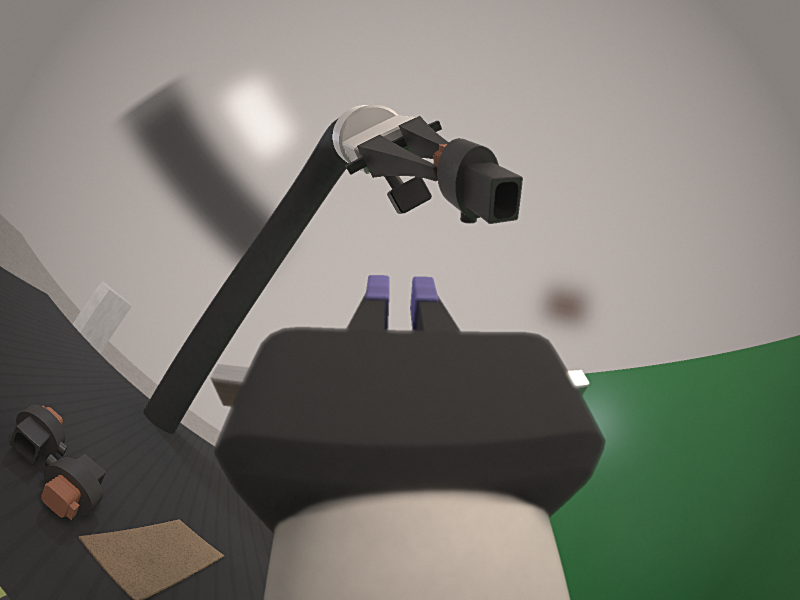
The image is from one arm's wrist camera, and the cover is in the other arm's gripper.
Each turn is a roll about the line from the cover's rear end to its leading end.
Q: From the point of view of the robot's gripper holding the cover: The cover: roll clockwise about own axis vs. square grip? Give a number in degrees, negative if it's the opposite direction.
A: -19

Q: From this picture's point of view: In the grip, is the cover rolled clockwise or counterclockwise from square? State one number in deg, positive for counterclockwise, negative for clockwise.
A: -19

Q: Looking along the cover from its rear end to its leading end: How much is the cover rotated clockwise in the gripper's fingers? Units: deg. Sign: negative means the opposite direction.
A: -19

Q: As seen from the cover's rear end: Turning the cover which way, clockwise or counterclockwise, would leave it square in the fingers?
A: Clockwise
